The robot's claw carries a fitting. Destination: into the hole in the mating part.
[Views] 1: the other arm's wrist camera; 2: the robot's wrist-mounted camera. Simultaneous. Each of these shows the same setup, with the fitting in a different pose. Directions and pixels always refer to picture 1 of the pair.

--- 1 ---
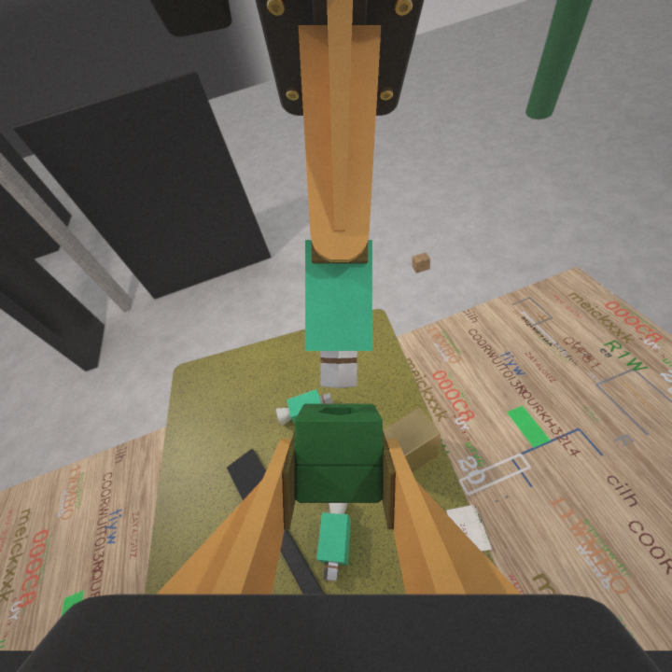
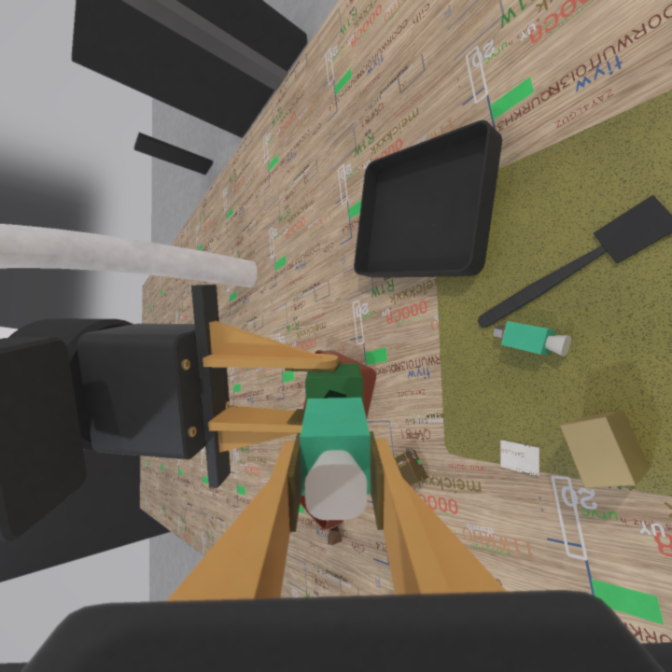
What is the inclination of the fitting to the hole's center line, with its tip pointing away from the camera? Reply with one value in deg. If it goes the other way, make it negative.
0

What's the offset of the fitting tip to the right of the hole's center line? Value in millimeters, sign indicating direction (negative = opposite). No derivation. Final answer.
0

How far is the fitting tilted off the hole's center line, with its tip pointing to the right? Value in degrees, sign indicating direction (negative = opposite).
0
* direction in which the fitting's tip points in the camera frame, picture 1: [0.00, 1.00, -0.01]

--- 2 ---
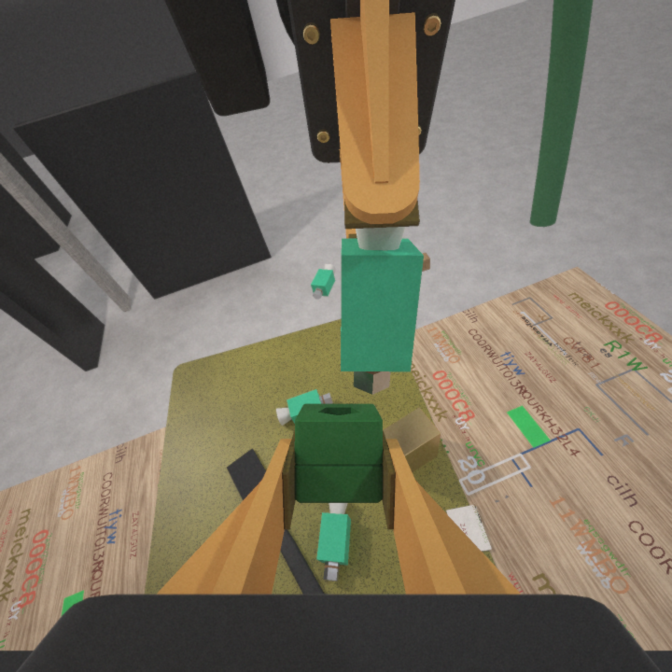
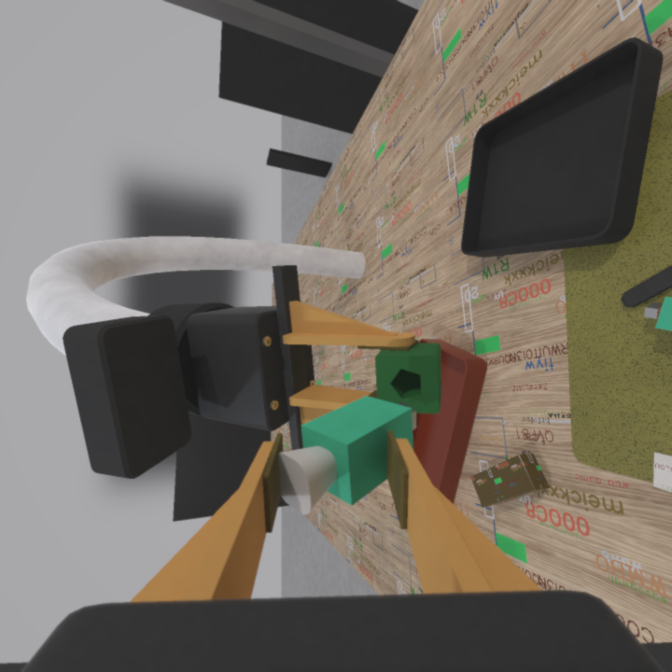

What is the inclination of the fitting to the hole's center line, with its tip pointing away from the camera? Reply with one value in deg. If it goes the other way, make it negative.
27

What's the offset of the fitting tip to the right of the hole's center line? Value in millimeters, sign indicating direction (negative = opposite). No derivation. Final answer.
10

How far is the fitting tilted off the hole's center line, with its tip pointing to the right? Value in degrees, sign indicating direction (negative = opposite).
-1
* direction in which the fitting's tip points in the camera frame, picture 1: [0.00, 0.89, 0.45]

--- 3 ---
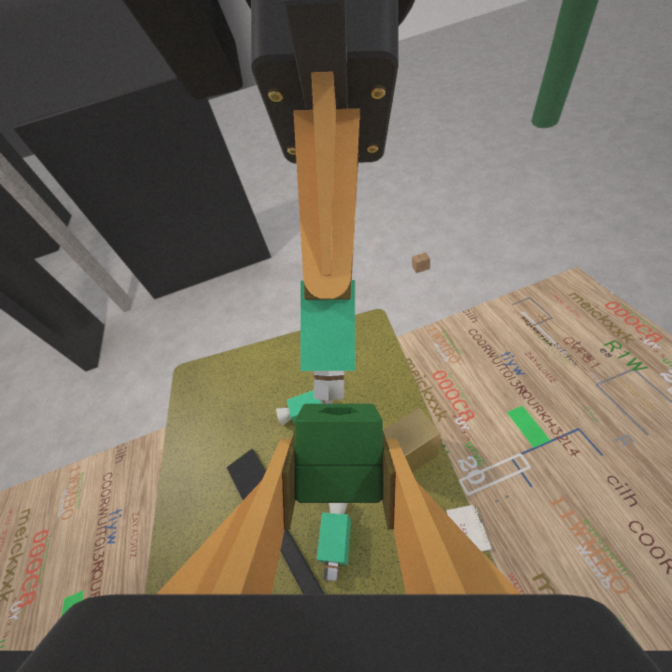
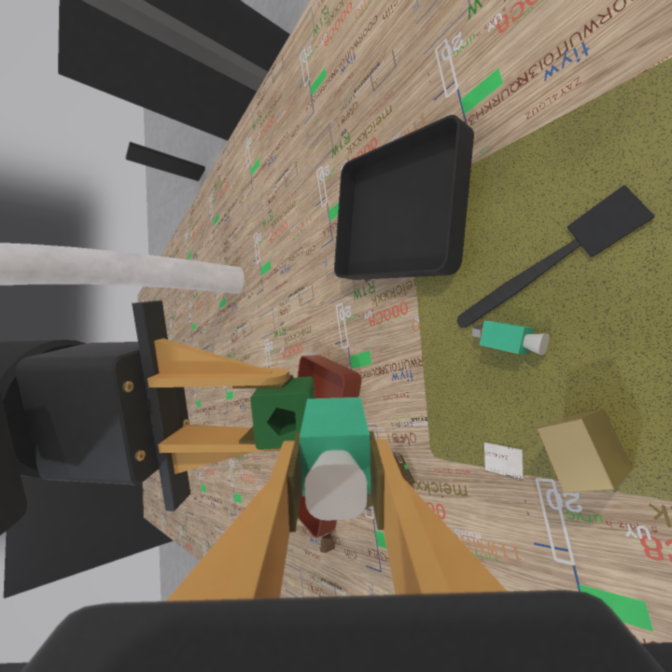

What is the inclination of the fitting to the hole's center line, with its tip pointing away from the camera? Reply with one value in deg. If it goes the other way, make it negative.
0

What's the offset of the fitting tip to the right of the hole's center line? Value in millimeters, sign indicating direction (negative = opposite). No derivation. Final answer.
-3

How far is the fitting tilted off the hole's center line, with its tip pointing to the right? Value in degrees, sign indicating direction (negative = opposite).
0
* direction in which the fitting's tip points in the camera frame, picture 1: [0.00, 1.00, -0.01]
